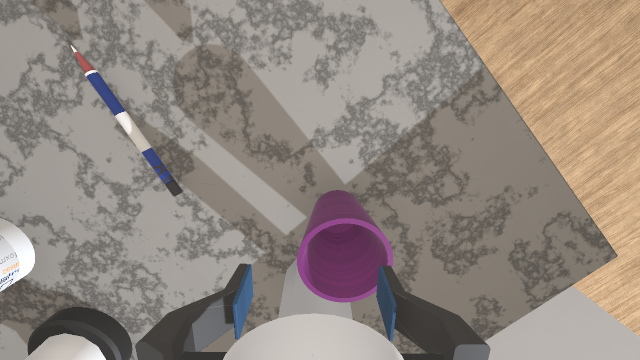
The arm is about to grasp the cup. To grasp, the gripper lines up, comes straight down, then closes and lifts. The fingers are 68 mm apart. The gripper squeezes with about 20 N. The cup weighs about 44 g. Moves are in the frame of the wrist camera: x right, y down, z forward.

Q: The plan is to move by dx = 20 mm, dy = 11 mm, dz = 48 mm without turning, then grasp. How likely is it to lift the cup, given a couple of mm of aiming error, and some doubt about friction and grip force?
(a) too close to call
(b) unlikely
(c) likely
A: a

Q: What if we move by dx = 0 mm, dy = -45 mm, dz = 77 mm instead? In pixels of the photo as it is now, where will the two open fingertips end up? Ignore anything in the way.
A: (274, 191) and (358, 192)

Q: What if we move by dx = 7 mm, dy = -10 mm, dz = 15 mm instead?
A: (269, 254) and (383, 256)
